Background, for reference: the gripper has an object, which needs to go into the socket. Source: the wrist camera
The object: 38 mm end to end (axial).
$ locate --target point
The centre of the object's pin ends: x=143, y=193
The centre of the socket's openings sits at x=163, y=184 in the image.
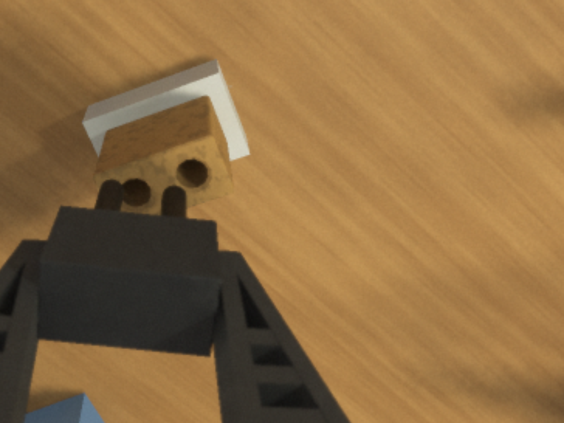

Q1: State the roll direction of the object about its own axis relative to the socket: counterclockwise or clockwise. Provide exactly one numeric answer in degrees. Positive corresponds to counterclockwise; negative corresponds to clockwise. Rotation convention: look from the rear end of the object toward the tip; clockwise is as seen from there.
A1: -26

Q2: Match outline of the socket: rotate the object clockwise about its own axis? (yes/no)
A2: No

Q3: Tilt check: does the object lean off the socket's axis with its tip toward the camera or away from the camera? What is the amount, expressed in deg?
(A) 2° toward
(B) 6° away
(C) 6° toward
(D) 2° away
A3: D

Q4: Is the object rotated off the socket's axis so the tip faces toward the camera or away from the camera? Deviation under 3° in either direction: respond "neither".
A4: neither

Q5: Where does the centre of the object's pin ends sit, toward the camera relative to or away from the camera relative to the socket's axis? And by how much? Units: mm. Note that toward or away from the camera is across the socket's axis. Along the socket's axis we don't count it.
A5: 0 mm

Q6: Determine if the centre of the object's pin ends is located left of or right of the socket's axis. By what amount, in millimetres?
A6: Left, 4 mm

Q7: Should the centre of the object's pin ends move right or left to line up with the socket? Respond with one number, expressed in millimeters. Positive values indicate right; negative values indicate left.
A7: 4

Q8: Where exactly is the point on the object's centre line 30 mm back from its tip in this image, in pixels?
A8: x=130, y=280

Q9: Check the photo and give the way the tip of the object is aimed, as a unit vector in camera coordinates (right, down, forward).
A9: [0.05, -0.32, 0.95]

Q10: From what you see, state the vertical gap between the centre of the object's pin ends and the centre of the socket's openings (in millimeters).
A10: 4 mm

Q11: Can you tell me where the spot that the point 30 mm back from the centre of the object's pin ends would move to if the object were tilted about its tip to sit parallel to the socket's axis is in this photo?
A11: x=131, y=287

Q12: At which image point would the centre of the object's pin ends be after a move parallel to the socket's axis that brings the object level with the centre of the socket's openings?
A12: x=144, y=182

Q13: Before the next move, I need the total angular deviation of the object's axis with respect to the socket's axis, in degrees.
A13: 2°
